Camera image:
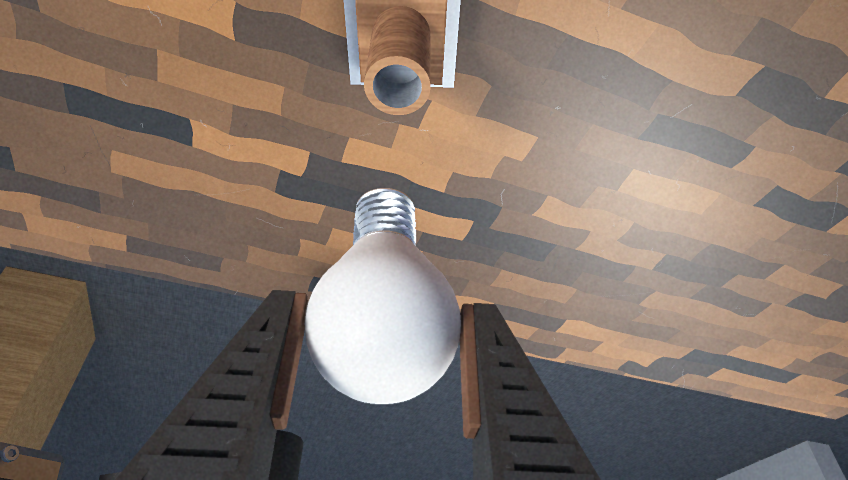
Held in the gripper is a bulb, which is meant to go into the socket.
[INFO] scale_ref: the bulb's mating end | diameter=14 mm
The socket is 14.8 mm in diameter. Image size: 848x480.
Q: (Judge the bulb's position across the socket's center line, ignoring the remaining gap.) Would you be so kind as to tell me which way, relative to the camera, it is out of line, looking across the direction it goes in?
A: Toward the camera
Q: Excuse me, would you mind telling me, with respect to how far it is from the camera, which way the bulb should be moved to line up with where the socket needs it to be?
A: Farther from the camera
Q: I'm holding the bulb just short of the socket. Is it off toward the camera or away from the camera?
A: It's off toward the camera.
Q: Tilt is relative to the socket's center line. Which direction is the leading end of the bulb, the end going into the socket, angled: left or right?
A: left
